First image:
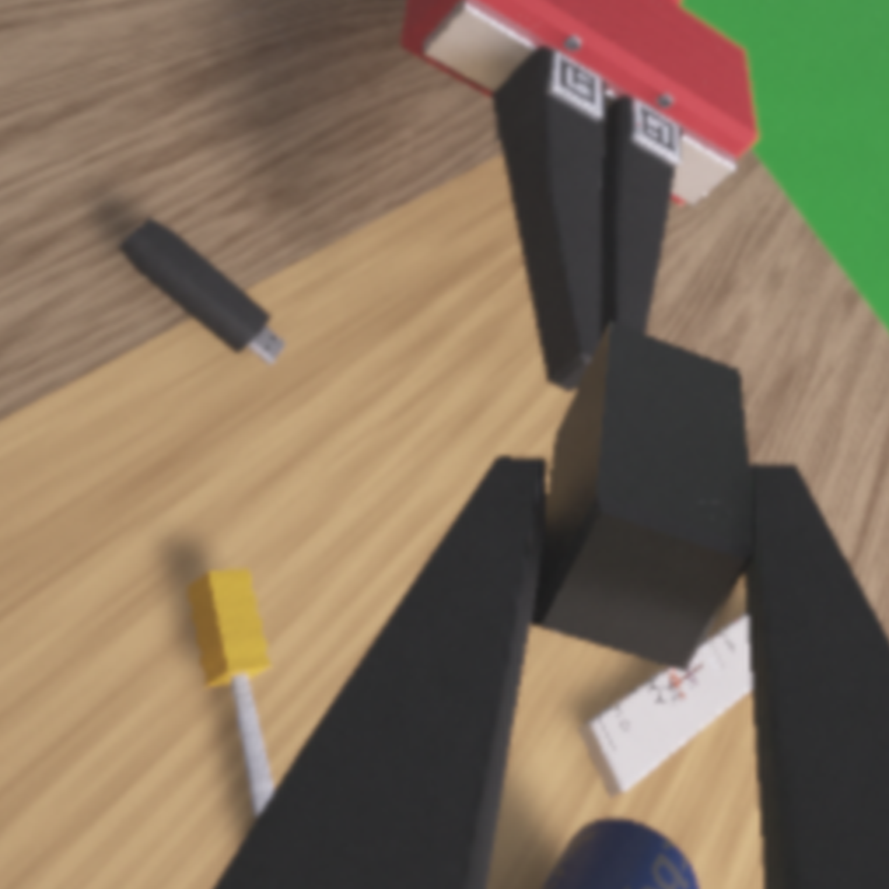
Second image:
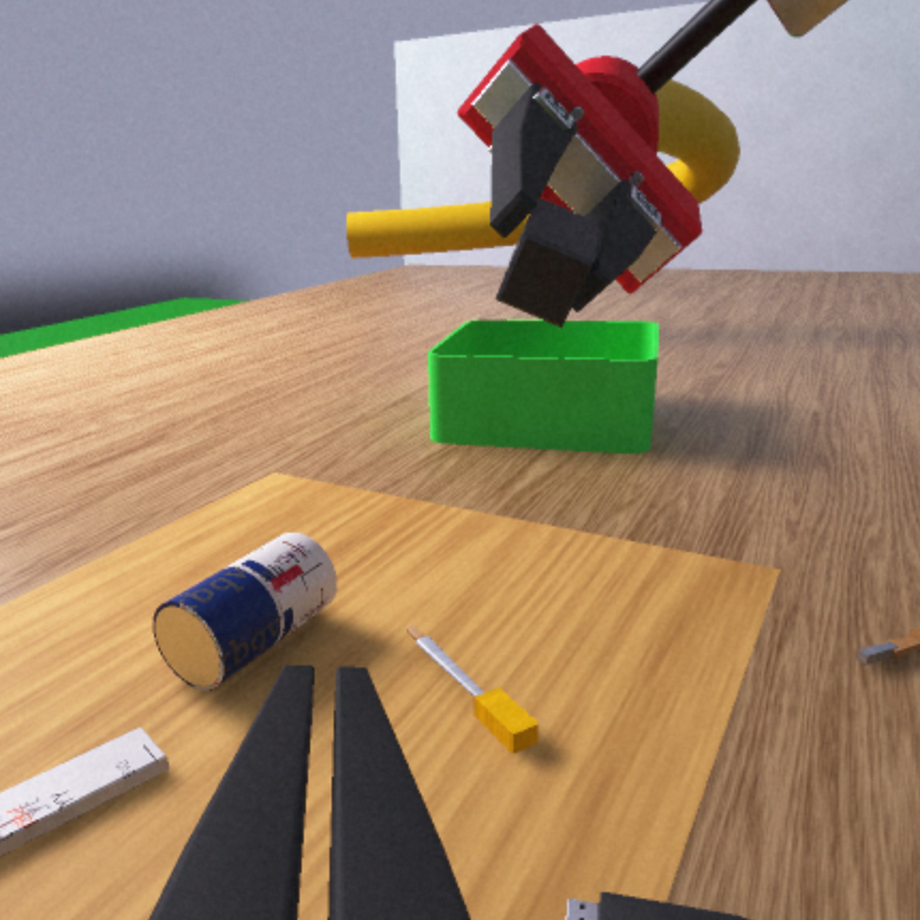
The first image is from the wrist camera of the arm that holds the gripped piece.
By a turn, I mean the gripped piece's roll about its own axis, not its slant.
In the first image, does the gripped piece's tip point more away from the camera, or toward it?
Away
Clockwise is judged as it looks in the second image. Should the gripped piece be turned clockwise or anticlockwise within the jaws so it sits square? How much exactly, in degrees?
Clockwise, 21°
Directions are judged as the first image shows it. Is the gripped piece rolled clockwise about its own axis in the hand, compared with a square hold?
Yes
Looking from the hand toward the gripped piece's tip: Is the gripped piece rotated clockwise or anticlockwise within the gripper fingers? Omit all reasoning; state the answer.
Clockwise
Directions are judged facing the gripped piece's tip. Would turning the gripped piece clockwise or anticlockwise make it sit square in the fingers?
Clockwise
